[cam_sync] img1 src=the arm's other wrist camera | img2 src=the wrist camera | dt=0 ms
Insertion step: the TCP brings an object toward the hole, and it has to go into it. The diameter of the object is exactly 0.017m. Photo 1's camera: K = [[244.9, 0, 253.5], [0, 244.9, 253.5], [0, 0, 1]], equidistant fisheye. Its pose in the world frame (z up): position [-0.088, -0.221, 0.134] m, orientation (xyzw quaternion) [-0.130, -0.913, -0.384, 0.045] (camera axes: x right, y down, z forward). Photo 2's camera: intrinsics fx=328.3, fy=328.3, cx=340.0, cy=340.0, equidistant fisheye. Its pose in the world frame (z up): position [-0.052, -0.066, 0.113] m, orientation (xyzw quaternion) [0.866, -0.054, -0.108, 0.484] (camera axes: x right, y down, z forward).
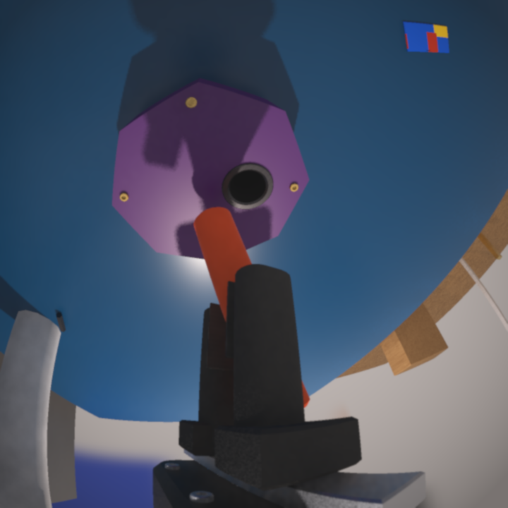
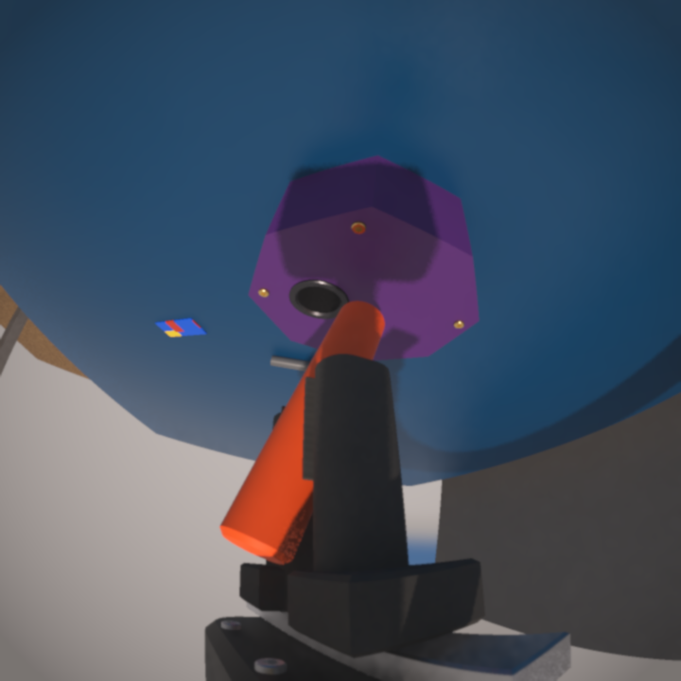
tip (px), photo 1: (211, 217)
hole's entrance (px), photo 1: (248, 187)
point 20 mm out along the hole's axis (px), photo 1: (256, 211)
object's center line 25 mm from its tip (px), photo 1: (229, 266)
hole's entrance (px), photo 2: (318, 302)
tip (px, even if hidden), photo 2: (362, 318)
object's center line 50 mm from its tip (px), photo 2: (309, 432)
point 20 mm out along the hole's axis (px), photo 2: (309, 345)
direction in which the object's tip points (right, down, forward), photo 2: [0.32, -0.62, 0.72]
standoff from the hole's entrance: 10.6 mm
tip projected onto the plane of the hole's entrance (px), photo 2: (365, 295)
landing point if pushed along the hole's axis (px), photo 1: (210, 205)
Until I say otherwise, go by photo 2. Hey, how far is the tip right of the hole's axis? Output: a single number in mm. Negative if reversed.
17.4
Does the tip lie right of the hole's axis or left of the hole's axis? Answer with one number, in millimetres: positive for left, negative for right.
-17.4
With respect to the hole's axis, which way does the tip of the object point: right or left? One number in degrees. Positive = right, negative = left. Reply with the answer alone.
13
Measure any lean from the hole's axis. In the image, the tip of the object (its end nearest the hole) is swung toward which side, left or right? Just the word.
right
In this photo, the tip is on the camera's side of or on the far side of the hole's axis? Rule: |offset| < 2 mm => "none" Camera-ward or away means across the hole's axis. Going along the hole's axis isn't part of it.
camera's side
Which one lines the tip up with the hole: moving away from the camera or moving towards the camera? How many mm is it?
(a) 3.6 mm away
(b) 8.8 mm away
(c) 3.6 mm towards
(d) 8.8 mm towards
b
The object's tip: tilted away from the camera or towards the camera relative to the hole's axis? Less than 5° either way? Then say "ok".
away
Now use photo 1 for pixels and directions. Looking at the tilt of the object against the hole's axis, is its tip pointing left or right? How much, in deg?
left, 9°
